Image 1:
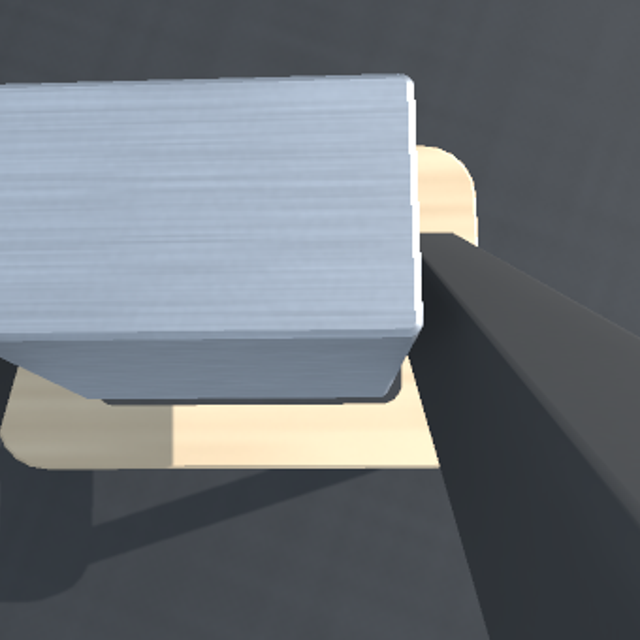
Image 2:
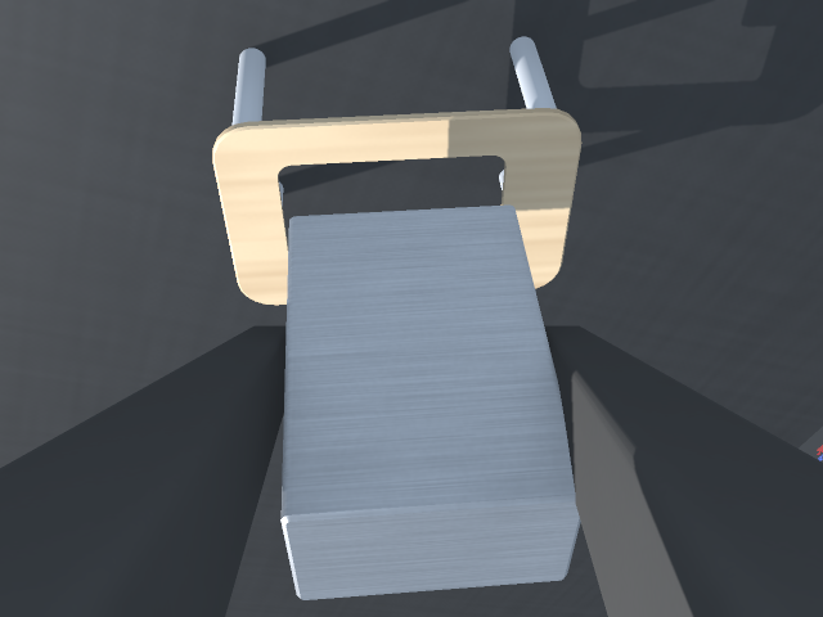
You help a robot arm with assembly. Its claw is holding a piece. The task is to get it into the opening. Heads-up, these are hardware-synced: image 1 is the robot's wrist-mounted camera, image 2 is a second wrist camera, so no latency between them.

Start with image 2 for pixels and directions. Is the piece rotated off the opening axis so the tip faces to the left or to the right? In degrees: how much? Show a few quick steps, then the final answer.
Tip at [403, 256]
50 mm back along its center line: [430, 515]
If it were straight, that would be at [430, 515]
The difference has a component of 0.0 px to the left
At about 7.61 px/mm, that's 0.0 / 7.61 = 0.0 mm
Its rear end leans asin(0.0 / 50) = 0° that way
So: 0°

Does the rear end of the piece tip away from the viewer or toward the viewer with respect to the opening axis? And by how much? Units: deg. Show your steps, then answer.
If it were straight, the piece would be seen about 43° from end-on
It's seen about 43° from end-on
Its rear end leans 43 - 43 = 0°
So: 0°

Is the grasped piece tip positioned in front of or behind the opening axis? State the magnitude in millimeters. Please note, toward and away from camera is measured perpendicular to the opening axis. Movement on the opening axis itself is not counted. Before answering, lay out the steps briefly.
Tip at [403, 256], opening at [393, 215]
Gap along the axis ≈ 13.4 mm
Pushed straight in, it lands at [398, 206]
Its miss has a component of 8.1 px toward the viewer
Scale that way ≈ 4.24 px/mm
Offset = 8.1 / 4.24 = 1.9 mm
So: in front, 1.9 mm

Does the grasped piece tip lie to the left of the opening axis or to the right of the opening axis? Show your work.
Tip at [403, 256], opening at [393, 215]
Gap along the axis ≈ 13.4 mm
Pushed straight in, it lands at [398, 206]
Its miss has a component of 5.1 px to the right
Scale that way ≈ 5.51 px/mm
Offset = 5.1 / 5.51 = 0.9 mm
So: right
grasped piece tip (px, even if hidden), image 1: [233, 309]
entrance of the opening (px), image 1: [246, 310]
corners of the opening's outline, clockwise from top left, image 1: [97, 221], [396, 216], [402, 403], [93, 405]
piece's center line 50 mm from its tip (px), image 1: [192, 219]
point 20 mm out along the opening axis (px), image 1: [236, 284]
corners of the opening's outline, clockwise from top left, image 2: [275, 166], [507, 154], [498, 258], [290, 270]
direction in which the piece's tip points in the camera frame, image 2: [-0.08, -0.72, 0.69]
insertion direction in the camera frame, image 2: [-0.08, -0.72, 0.69]
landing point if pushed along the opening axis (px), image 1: [240, 325]

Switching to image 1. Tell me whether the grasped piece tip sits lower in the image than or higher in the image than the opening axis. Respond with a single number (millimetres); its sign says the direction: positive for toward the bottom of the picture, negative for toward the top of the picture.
2.0

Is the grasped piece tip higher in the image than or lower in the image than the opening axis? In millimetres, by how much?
lower, 2.0 mm
